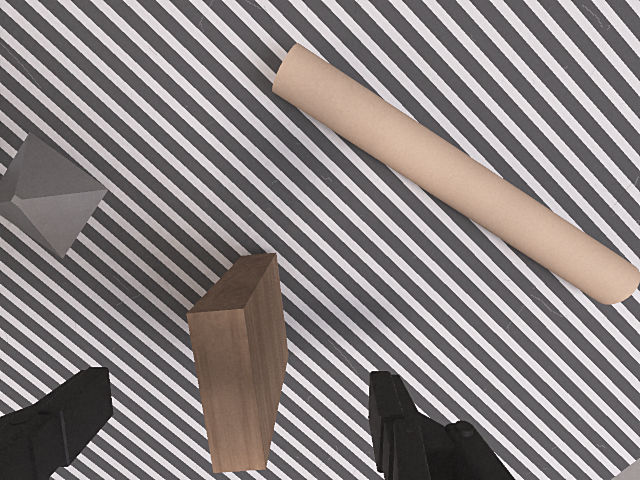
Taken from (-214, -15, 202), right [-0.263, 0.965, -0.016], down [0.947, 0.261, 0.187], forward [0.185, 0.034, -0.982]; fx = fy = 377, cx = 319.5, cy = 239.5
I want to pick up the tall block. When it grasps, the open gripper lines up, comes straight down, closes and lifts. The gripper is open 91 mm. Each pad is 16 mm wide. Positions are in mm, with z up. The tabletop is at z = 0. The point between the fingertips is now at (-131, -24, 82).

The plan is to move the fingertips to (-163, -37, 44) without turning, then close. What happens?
It's held firmly, and lifts cleanly.

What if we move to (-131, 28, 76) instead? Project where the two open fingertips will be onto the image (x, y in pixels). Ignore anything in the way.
(255, 415) and (499, 419)

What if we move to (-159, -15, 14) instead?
(209, 271) and (385, 273)
